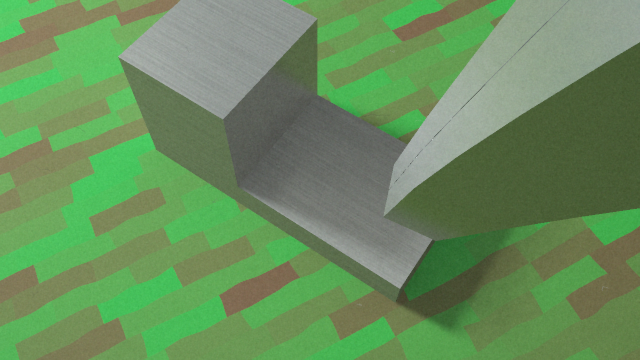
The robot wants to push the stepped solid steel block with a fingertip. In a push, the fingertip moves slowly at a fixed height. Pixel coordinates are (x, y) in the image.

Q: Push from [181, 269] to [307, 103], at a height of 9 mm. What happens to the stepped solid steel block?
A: It slides, and turns counterclockwise by about 40° (seen from above).

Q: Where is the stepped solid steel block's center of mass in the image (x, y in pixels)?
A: [265, 119]
